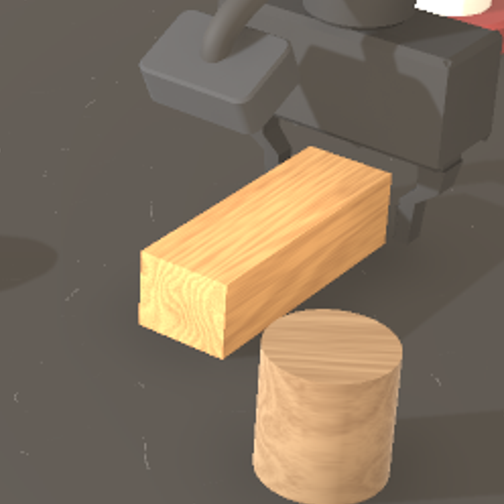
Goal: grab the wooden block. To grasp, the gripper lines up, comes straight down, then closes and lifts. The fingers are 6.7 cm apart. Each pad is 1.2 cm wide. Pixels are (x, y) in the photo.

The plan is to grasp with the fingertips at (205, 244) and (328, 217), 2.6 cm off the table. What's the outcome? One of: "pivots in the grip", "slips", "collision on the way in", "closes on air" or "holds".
collision on the way in
